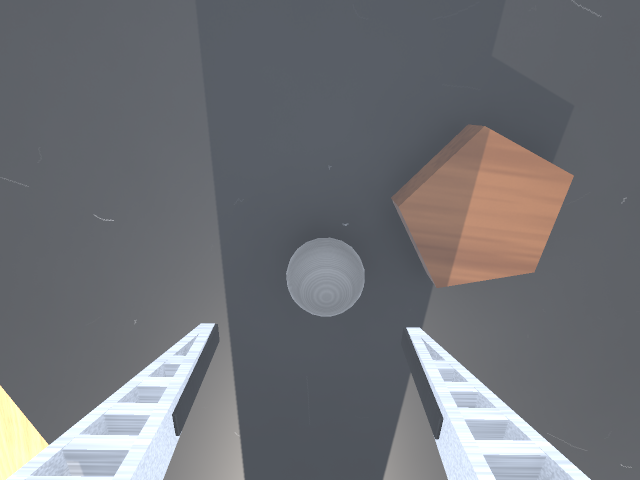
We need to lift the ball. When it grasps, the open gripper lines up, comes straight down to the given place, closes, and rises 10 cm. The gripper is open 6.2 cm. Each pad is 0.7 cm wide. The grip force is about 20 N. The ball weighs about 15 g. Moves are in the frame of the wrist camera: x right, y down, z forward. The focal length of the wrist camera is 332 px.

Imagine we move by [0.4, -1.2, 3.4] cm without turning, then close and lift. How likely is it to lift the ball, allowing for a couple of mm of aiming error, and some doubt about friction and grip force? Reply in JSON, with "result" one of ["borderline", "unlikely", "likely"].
{"result": "borderline"}

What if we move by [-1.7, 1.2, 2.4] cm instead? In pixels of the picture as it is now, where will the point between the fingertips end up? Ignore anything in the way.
[272, 346]
